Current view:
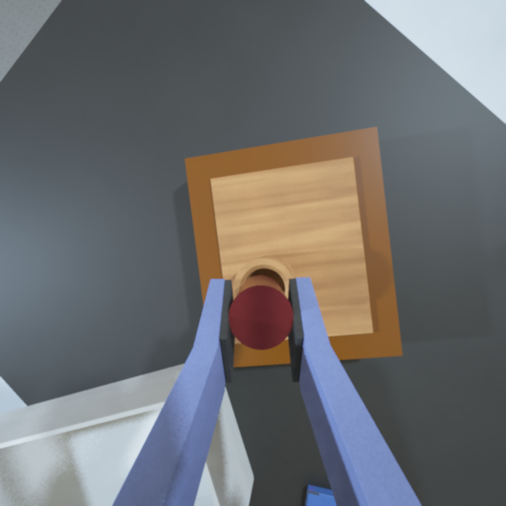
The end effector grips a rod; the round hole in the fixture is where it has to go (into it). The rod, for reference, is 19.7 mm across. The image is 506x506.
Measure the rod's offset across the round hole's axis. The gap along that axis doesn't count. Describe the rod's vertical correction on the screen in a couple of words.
Move it up

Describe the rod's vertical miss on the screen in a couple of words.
Too far down

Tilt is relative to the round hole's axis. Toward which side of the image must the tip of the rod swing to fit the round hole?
Right

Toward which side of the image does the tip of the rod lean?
Left

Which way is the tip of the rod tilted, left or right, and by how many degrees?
Left, 7 degrees

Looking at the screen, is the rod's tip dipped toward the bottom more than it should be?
Yes

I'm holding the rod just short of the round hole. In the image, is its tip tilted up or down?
Down

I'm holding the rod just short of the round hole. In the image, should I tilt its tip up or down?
Up
